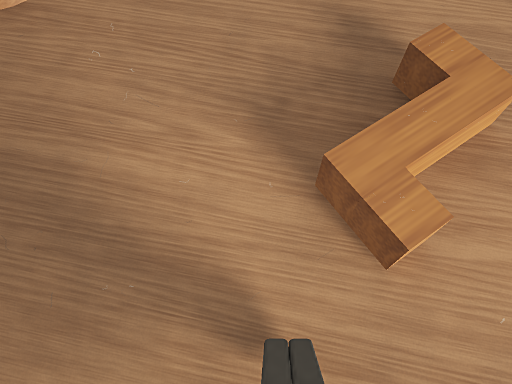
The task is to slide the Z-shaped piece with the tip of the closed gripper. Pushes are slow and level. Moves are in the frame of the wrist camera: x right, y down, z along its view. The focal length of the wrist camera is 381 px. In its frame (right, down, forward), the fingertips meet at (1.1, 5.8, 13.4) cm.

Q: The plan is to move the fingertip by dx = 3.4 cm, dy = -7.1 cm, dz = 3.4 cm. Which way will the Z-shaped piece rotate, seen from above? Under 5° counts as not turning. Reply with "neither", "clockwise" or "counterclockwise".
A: clockwise

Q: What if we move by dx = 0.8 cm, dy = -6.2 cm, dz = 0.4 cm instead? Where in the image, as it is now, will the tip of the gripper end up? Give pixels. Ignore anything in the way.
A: (308, 180)

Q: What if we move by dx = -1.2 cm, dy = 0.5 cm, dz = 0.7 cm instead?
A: (253, 361)
